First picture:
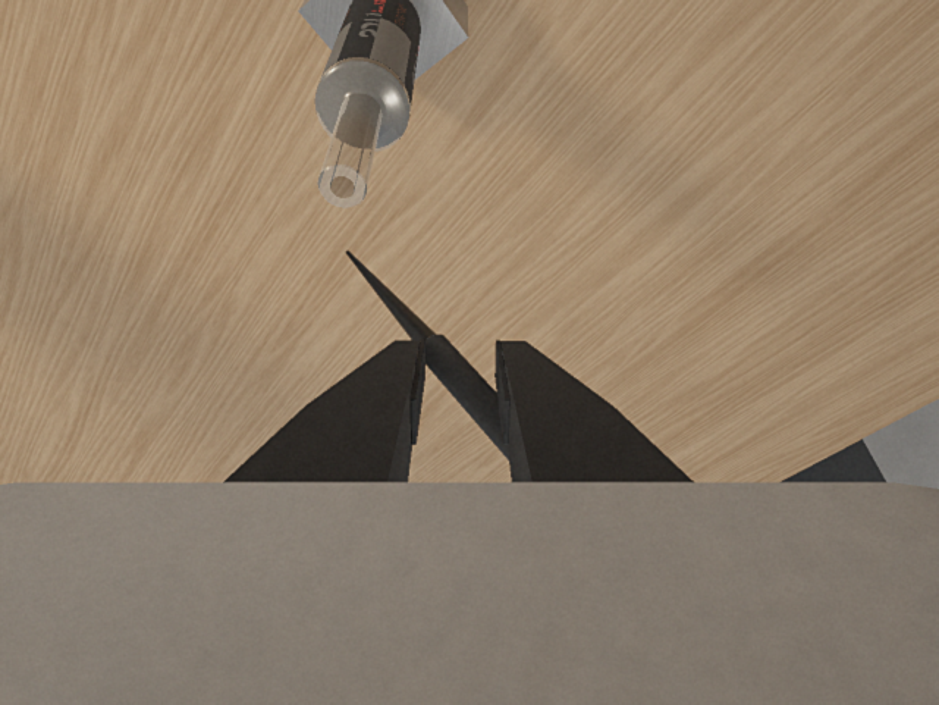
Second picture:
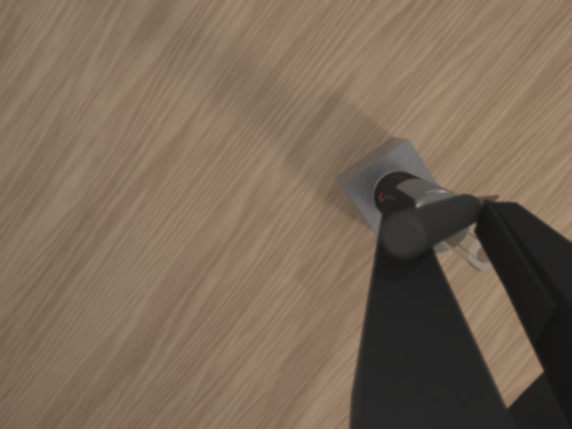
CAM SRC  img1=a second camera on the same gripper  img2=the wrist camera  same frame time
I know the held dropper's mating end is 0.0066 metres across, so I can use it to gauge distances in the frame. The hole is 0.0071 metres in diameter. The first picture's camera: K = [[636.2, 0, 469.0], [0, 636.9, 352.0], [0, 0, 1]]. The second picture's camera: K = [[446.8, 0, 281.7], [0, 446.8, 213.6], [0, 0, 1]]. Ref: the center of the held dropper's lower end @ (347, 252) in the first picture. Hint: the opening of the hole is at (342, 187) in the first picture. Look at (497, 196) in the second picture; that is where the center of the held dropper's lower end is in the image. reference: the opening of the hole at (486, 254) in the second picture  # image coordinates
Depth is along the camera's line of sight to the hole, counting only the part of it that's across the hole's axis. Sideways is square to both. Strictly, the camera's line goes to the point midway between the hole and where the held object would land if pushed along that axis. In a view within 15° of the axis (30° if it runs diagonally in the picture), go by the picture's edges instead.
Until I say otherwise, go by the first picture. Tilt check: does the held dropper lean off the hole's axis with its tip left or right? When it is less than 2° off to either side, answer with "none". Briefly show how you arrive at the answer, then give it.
Tip at (347, 252)
50 mm back along its center line: (435, 350)
If it were straight, that would be at (322, 367)
The difference has a component of 106.6 px right
At about 3.83 px/mm, that's 106.6 / 3.83 = 27.8 mm
Its tail end leans asin(27.8 / 50) = 34° that way, so its tip points left
Answer: Left

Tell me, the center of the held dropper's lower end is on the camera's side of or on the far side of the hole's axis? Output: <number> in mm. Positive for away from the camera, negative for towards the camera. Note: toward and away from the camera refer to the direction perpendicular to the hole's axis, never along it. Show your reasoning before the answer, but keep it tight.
The first picture: tip at (347, 252), hole at (342, 187)
The second picture: tip at (497, 196), hole at (486, 254)
Let g be the gap along the axis, d the offset away from the first picture's camera, and s the offset to the right in the first picture
s ≈ 5.8 mm
In the first picture it looks 18.4 mm out along the axis: 0.52 g + 0.85 d - 0.02 s = 18.4
In the second picture it looks -9.1 mm out along the axis: 0.49 g - 0.21 d - 0.85 s = -9.1
Solving: g = 0.7 mm, d = 21.4 mm
Answer: 21.4

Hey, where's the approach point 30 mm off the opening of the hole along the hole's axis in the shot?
(326, 248)

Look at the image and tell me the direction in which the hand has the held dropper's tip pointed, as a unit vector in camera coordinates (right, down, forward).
[-0.58, -0.61, 0.54]

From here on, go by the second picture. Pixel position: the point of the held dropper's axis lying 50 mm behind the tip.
(464, 210)

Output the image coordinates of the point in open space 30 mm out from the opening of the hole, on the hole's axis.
(528, 282)

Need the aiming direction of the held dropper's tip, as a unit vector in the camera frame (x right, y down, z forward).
[0.57, -0.11, 0.81]

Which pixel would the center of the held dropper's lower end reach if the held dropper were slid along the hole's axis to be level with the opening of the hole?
(496, 196)

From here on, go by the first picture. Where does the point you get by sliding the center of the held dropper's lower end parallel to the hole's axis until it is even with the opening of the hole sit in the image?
(347, 251)
